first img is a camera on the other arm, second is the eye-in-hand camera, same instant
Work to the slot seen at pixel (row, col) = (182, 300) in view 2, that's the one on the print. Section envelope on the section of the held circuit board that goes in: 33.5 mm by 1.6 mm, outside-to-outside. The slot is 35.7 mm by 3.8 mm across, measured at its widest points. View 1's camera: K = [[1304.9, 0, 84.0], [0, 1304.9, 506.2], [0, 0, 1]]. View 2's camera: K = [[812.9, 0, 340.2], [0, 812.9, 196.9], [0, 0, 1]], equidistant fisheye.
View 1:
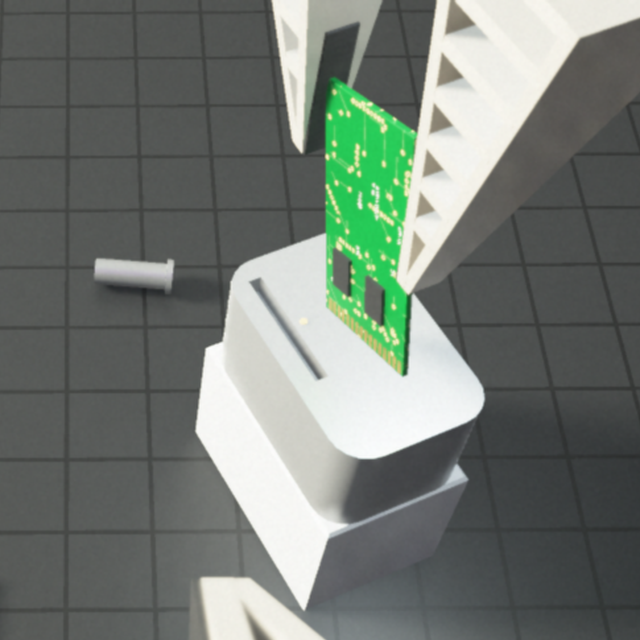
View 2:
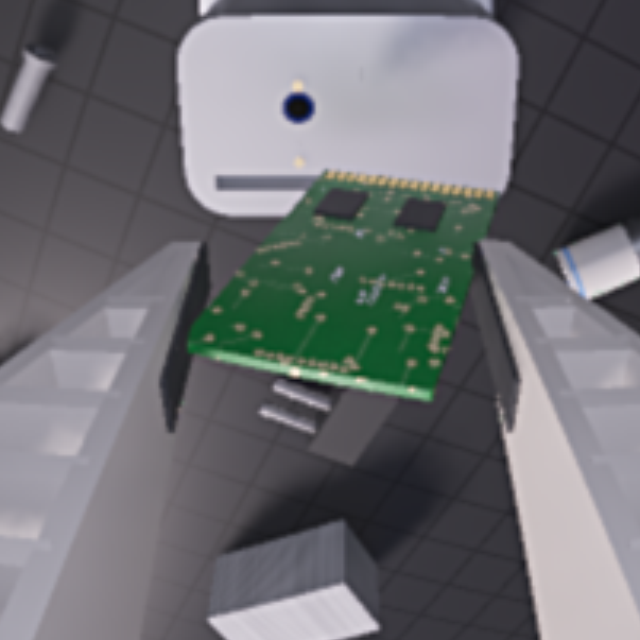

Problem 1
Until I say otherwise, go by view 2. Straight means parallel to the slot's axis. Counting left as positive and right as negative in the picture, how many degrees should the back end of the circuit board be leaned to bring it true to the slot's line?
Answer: -17.5°
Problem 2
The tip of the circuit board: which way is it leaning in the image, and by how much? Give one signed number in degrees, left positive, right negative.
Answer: -17.5°
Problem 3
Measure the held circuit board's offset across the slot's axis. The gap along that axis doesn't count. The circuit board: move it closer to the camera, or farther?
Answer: Farther
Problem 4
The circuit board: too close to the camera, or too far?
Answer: Too close
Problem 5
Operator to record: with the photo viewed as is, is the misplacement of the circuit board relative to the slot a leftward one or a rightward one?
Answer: Rightward
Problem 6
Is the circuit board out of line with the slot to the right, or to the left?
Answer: right
